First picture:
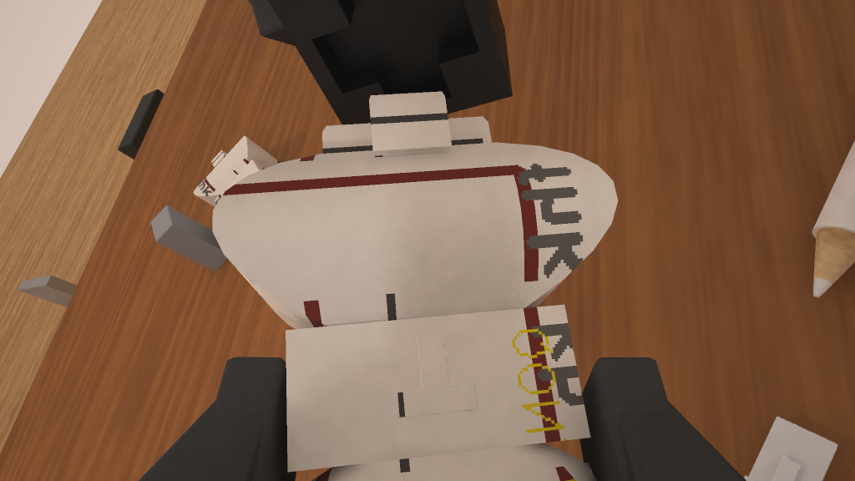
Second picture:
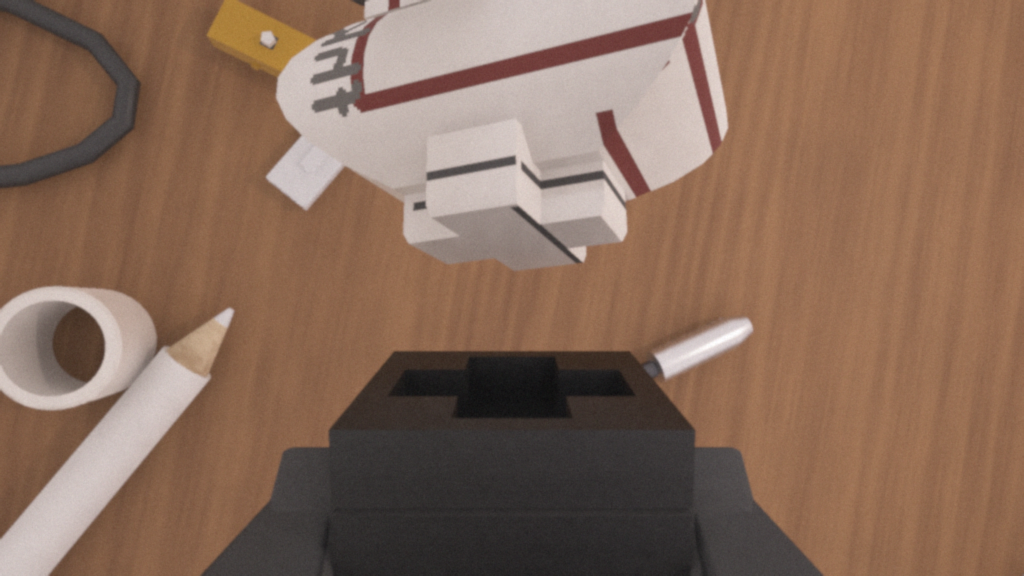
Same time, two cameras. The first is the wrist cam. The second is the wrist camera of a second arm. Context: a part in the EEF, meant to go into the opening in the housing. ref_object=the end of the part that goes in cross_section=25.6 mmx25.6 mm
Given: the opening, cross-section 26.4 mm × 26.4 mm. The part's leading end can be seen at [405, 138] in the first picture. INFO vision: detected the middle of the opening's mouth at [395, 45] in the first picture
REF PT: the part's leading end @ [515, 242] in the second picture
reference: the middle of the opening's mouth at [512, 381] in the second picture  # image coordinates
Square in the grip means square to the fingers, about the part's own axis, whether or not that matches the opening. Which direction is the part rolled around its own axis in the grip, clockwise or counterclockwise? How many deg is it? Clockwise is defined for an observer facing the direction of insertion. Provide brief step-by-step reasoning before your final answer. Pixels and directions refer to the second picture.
Across its tip, its midline runs from [429, 254] to [611, 229]
Square in the fingers, that would run from [425, 252] to [613, 231]
So it's rolled about 4° clockwise
So: clockwise, 4 deg

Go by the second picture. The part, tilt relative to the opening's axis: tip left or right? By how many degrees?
right, 1 deg

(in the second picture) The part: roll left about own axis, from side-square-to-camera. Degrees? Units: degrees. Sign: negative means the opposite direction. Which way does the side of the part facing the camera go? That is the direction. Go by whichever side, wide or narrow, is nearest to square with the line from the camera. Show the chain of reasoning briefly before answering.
Across its tip, its midline runs from [429, 254] to [611, 229]
Square to the camera, that would run from [417, 243] to [613, 241]
So it's rolled about 22° left
So: 22

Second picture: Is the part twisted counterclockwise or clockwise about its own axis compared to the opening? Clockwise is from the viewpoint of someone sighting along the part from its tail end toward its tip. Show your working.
Across its tip, its midline runs from [429, 254] to [611, 229]
Matched to the opening, that would run from [417, 243] to [613, 241]
So it's rolled about 22° clockwise
So: clockwise

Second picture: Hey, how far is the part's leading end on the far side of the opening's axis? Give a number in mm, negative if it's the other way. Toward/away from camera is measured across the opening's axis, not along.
7.6

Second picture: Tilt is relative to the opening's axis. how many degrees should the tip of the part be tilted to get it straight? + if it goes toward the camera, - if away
-21°

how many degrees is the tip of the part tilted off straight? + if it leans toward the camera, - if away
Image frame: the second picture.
+21°

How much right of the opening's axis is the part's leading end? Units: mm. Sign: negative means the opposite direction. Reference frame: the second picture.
0.4

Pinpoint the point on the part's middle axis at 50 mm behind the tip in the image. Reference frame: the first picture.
[439, 468]

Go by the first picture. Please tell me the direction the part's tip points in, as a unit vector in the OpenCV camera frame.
[-0.10, -0.93, 0.35]

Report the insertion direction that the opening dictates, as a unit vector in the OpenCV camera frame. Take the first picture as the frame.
[0.03, -0.77, 0.64]

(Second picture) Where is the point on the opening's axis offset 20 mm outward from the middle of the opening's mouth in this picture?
[512, 206]

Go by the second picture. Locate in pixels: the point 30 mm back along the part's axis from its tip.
[512, 29]

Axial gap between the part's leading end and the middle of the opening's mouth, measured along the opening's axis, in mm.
15.6 mm

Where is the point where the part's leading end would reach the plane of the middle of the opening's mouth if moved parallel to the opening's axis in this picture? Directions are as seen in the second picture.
[515, 366]

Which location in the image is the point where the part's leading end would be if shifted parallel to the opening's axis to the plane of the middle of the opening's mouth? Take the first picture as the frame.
[409, 82]

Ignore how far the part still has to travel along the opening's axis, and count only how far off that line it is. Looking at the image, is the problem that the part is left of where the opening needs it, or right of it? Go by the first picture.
It's right of it.

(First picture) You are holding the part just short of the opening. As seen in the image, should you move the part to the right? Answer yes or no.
No
